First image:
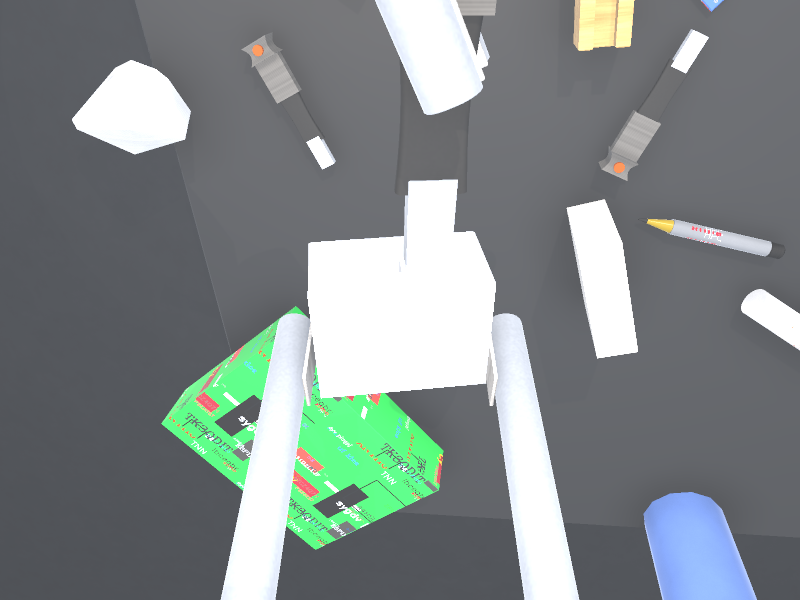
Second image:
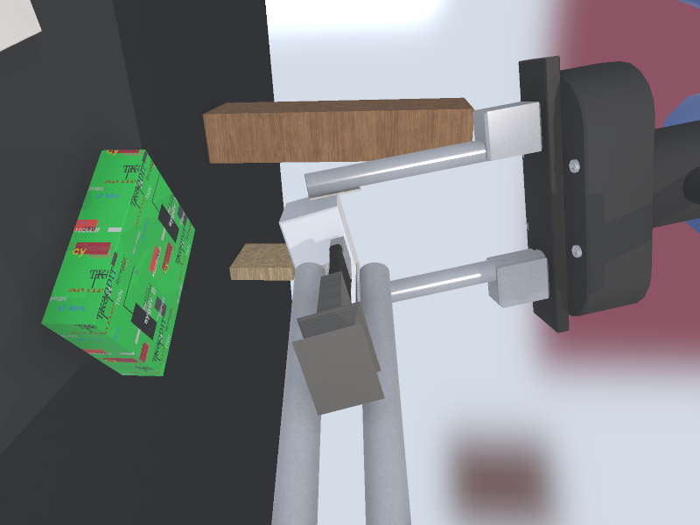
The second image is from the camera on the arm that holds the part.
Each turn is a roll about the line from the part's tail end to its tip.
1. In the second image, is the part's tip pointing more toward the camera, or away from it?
Away

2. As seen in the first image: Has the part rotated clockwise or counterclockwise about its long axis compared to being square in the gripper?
Counterclockwise

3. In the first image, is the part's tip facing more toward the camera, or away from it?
Away

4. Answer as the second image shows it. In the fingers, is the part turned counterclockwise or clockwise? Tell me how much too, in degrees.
17 deg counterclockwise
